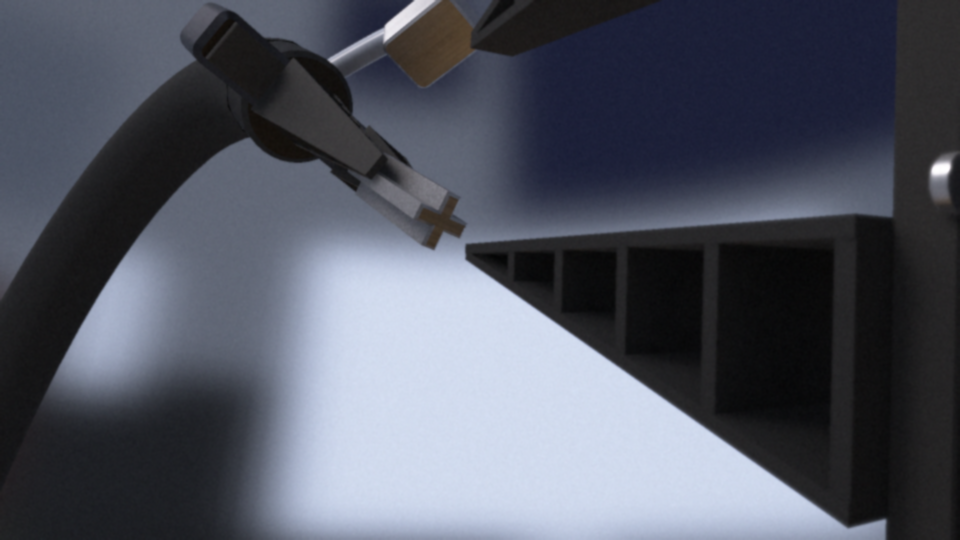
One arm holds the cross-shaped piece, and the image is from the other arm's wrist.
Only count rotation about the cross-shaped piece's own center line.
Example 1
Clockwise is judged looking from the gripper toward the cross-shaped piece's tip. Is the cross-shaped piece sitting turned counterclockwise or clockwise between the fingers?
Clockwise
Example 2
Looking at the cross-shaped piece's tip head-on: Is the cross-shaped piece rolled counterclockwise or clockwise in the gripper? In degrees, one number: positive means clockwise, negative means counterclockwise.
-14
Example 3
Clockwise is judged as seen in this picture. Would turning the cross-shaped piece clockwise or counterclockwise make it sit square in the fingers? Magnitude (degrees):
Clockwise, 14°
